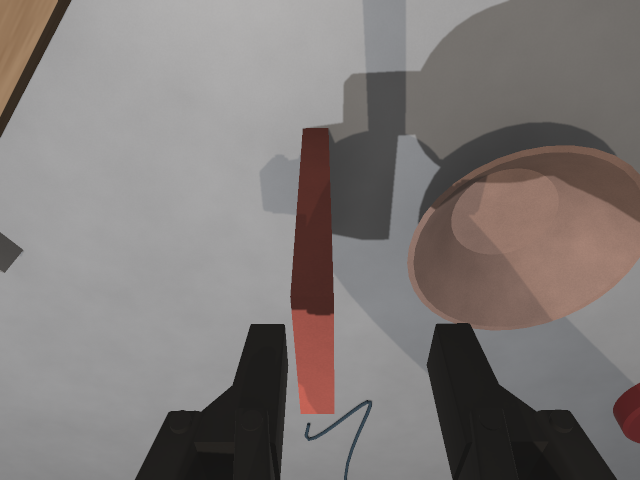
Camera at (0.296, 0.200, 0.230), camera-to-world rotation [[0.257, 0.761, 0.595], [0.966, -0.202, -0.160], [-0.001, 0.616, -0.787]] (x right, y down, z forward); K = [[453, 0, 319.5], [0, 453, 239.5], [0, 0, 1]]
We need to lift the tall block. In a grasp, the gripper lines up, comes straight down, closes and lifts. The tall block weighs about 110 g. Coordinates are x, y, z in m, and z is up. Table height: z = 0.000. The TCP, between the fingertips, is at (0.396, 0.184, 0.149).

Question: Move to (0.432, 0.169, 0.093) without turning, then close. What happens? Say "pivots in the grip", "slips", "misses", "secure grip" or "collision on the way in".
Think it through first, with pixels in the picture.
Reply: Open fingertips: (285, 297) and (379, 296)
Their height above the table: 0.093 m
Way in: clear.
The fingers overlap it by 0.035 m from their tips.
Width at the pads: 0.016 m
Once gripped, the pads press on it head-on.
Weight: about 110 g
Center of mass: (316, 251), 0.001 m horizontally from the middle of where it's gripped
The pads can hold that.
Answer: secure grip

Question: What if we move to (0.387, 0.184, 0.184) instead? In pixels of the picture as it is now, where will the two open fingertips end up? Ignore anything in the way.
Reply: (262, 452) and (458, 452)

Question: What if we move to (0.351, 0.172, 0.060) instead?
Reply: (233, 88) and (339, 87)

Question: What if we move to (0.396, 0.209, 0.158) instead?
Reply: (378, 356) and (535, 356)

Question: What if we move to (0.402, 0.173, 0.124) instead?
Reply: (265, 302) and (386, 301)

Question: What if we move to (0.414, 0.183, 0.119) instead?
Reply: (304, 307) and (417, 307)

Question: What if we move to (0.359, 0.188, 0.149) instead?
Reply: (255, 241) and (431, 240)
